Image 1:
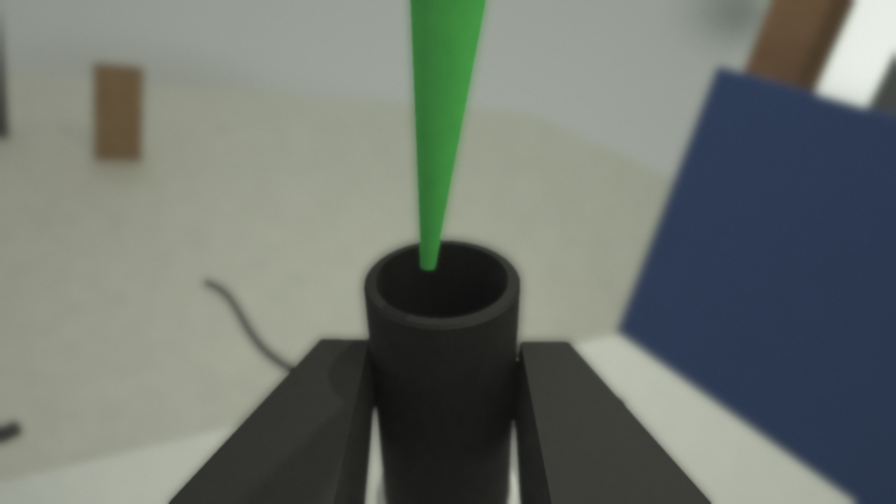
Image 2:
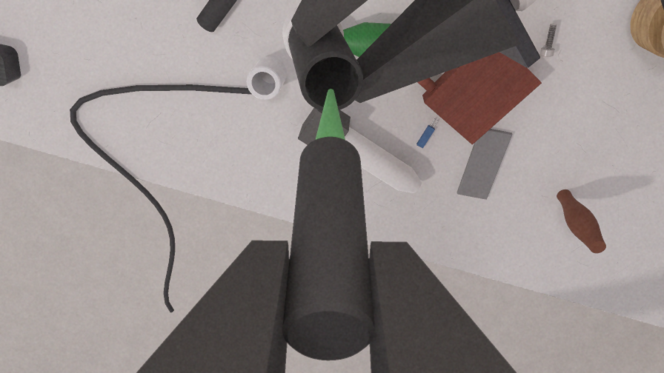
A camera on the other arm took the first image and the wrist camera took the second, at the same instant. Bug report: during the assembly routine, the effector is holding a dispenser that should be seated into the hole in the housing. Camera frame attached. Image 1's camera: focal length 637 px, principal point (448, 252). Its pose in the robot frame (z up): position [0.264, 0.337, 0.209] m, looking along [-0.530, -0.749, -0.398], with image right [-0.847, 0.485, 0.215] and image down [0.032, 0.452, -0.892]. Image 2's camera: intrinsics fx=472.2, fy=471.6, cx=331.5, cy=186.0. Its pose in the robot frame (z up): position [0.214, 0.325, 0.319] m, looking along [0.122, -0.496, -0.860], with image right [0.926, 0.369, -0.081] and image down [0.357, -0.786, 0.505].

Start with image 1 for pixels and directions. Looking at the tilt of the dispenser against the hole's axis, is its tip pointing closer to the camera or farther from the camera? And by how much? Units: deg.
Closer, 8°

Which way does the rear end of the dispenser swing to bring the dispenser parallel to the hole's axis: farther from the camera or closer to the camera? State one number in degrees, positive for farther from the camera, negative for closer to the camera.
-8

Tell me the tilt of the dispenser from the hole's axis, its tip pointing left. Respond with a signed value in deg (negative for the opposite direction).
6

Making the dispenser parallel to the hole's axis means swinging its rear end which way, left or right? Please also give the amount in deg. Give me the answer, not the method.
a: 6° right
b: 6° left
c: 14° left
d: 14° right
b
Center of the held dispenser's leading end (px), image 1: (427, 267)
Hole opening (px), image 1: (442, 277)
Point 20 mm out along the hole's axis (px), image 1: (438, 132)
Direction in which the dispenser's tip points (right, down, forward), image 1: [-0.08, 0.91, 0.40]
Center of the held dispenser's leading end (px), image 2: (330, 91)
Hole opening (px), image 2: (332, 83)
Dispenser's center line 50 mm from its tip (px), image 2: (329, 183)
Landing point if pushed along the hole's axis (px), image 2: (330, 91)
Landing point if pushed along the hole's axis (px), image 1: (427, 269)
